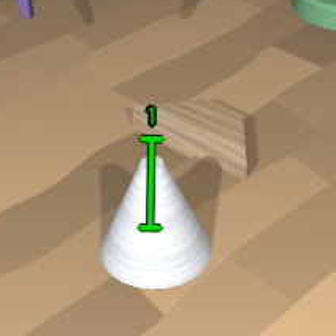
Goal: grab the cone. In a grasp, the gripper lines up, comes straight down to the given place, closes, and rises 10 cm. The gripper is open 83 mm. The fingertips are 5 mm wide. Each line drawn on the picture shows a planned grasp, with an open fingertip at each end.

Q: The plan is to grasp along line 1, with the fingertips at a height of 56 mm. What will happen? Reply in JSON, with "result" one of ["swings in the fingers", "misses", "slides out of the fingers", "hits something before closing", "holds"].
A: {"result": "holds"}
